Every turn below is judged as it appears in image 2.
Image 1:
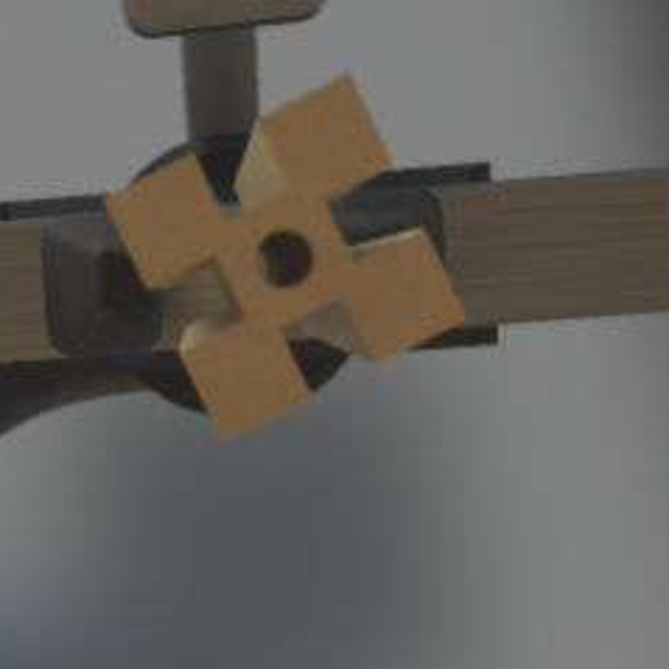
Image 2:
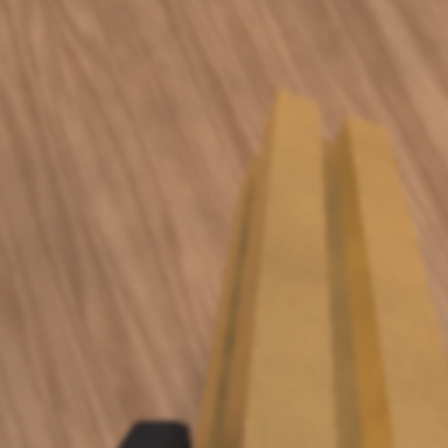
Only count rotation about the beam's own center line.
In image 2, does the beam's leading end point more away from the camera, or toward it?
away
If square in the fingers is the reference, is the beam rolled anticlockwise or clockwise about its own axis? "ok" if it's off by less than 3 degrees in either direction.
clockwise
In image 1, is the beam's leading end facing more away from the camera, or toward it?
toward
